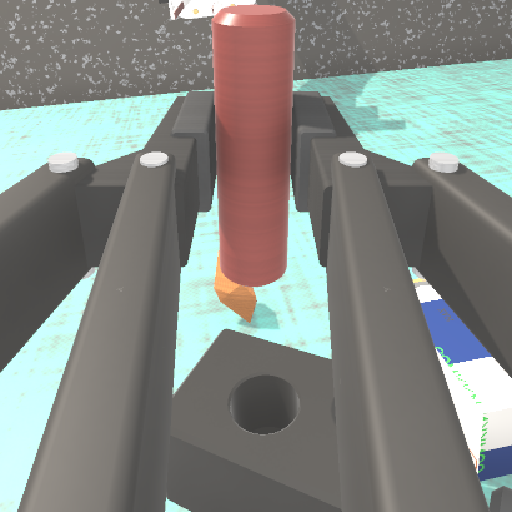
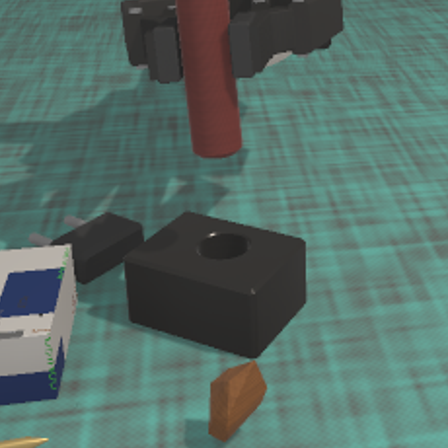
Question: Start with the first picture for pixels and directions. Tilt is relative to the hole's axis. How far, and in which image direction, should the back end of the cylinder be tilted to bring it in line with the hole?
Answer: 4° to the left
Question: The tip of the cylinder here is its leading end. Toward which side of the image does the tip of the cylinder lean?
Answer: Left
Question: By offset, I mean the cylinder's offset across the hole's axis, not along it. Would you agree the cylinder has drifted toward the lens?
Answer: No
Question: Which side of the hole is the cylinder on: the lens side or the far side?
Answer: the far side
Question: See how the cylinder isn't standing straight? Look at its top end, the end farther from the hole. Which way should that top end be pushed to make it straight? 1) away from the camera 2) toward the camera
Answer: 1
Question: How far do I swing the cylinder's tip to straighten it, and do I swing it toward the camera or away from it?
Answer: 6°, toward the camera
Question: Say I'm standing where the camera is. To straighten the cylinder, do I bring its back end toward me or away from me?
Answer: Away
